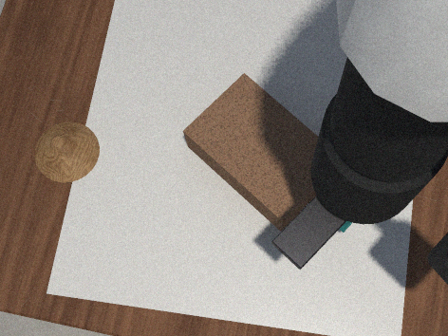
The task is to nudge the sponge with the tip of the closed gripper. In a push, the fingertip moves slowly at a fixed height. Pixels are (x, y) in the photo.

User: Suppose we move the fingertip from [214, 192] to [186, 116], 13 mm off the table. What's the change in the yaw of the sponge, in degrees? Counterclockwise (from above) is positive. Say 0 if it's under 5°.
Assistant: -13
